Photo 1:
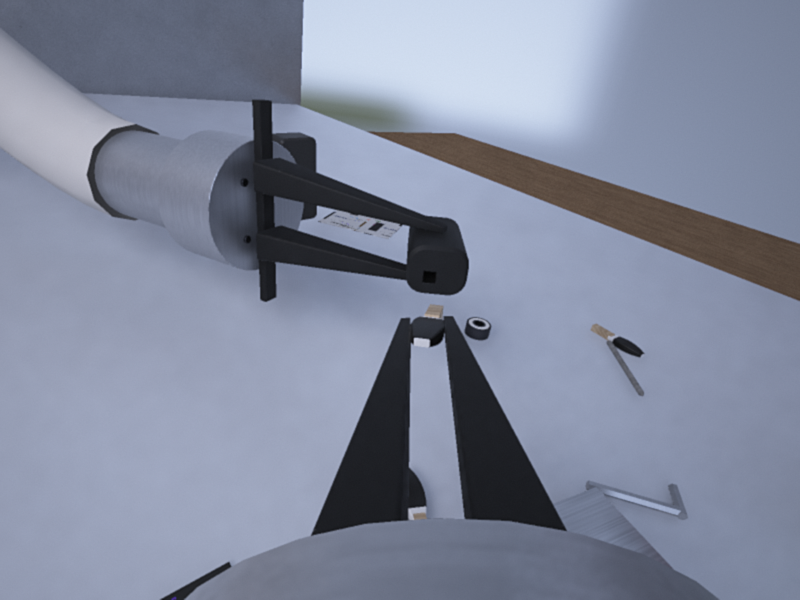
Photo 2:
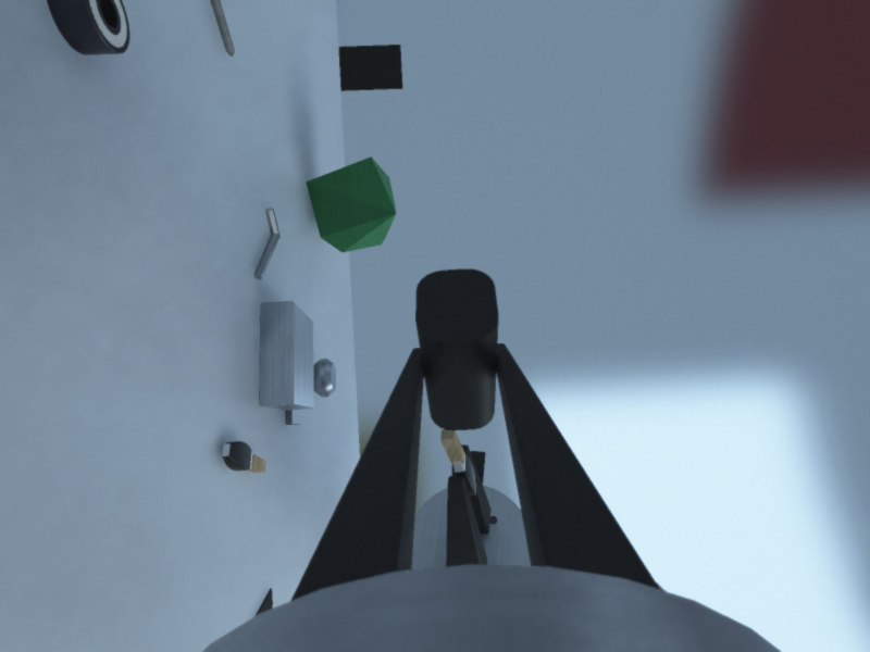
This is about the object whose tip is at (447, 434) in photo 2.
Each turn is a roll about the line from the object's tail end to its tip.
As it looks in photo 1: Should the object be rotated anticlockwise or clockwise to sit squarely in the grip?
anticlockwise
